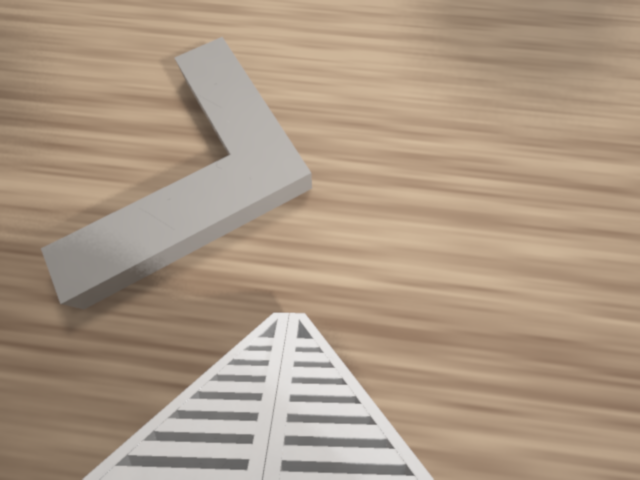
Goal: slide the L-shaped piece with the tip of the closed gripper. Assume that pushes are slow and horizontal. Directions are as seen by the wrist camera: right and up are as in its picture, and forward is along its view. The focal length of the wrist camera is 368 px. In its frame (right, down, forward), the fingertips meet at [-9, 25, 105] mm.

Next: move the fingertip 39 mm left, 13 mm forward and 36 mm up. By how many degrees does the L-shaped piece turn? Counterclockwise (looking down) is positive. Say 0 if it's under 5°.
-19
